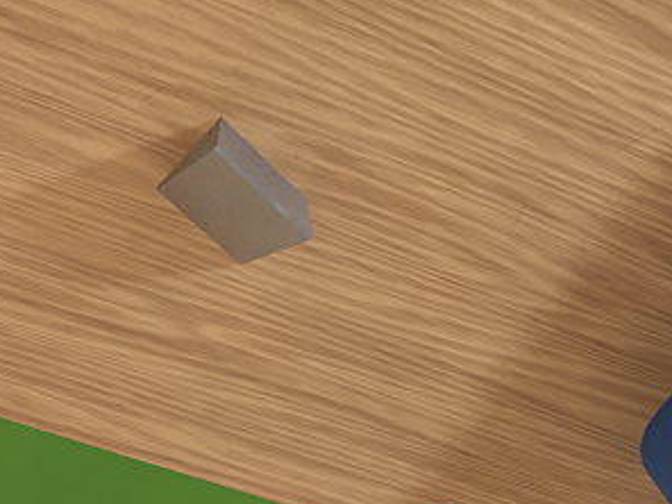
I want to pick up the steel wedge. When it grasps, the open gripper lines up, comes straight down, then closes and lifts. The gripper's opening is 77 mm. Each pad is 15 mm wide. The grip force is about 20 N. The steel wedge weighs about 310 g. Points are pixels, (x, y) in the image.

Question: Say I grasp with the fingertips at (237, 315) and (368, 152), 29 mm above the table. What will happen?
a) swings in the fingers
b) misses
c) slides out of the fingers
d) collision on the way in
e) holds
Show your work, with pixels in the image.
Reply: Way in: clear.
The fingers overlap it by 13 mm from their tips.
Width at the pads: 13 mm
Once gripped, the pads press on it about 25° from head-on.
Weight: about 310 g
Center of mass: (240, 194), 22 mm horizontally from the middle of where it's gripped
That's more twist than the pads can resist.
Answer: a
